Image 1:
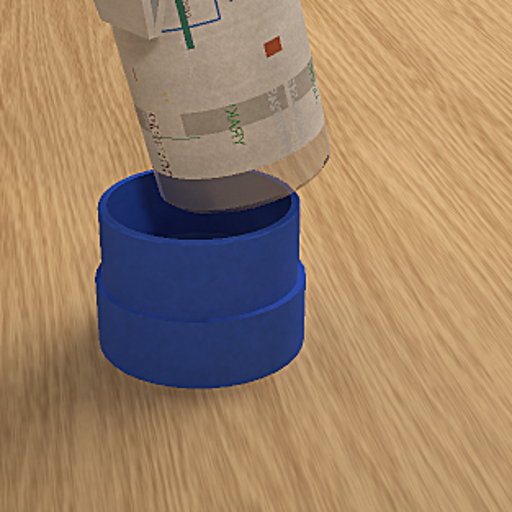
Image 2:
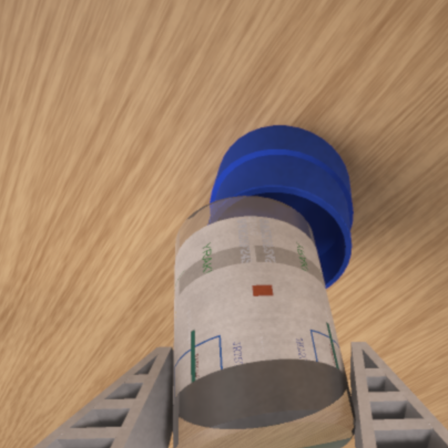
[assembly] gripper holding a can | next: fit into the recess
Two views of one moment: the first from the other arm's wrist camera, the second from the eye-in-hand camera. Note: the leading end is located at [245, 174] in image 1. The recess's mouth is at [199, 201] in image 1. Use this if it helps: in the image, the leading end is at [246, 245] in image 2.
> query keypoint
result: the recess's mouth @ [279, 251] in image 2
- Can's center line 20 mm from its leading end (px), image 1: [228, 104]
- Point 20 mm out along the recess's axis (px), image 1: [197, 128]
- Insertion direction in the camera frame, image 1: [0.01, 0.83, 0.55]
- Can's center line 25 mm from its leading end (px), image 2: [253, 303]
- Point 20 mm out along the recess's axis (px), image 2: [276, 288]
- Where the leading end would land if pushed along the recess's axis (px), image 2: [248, 235]
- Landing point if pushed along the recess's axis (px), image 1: [245, 195]

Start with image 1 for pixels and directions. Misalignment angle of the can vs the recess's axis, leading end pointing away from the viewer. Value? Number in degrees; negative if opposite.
2

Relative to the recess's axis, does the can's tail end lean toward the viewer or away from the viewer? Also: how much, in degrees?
2° toward

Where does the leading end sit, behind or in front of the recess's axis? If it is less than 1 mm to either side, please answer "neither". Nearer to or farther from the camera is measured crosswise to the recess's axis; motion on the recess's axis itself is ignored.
Behind

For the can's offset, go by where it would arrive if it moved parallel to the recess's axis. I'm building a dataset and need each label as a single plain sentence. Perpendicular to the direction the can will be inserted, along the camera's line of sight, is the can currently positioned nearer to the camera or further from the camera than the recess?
It is positioned further from the camera.

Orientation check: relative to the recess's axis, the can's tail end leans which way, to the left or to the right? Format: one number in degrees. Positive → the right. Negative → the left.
-13

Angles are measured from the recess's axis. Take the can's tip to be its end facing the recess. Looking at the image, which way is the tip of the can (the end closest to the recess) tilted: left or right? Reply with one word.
right
